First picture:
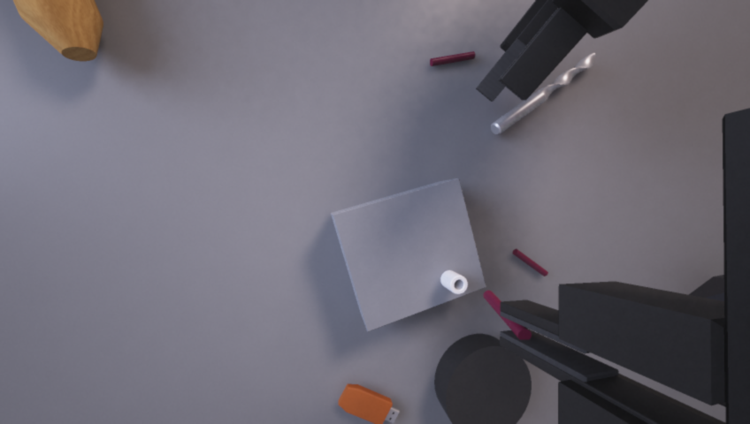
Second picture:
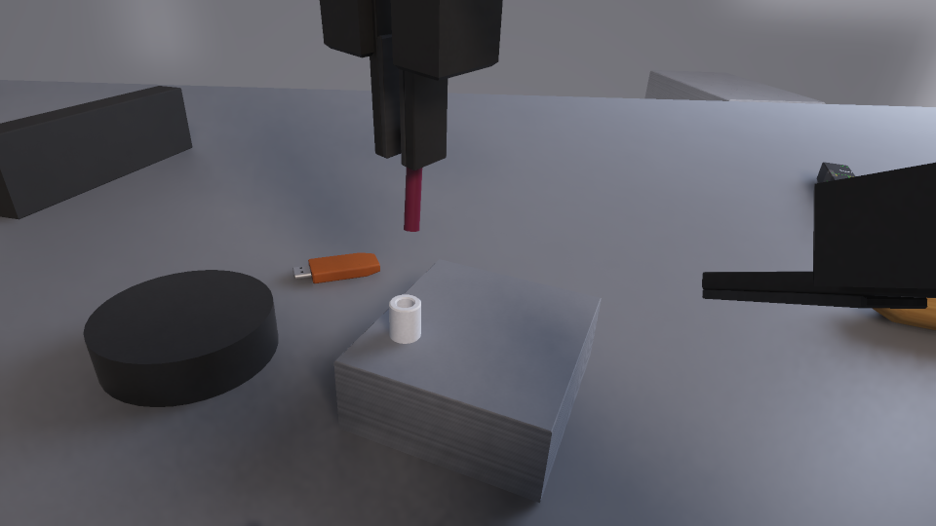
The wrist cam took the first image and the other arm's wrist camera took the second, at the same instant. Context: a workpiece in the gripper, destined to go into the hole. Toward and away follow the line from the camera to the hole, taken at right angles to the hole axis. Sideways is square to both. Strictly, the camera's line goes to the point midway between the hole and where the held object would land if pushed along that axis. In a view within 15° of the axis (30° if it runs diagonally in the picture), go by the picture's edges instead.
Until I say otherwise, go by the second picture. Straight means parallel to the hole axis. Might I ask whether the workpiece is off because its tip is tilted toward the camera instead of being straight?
Yes
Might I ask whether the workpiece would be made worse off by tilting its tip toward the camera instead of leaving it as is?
Yes
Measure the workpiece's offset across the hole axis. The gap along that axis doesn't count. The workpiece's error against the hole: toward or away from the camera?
Toward
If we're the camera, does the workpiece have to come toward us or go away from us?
away from us
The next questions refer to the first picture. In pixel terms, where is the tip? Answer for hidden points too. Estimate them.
[488, 295]
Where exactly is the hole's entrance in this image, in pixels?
[459, 285]
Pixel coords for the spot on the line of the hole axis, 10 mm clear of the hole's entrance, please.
[470, 291]
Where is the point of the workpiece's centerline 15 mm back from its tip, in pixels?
[505, 314]
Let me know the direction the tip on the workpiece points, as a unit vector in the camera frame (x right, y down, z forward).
[-0.02, -0.16, 0.99]
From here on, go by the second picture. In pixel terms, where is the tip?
[411, 230]
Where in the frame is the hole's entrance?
[405, 302]
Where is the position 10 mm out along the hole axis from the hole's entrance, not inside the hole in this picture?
[405, 271]
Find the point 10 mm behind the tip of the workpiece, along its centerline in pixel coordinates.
[413, 191]
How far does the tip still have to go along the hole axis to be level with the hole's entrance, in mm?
23 mm
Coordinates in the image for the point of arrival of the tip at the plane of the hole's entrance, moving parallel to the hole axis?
[411, 306]
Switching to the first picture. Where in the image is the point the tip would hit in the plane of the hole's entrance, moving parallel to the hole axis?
[459, 279]
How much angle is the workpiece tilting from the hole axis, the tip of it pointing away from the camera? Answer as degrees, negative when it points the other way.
6
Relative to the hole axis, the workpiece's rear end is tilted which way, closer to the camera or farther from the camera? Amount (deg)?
6° closer
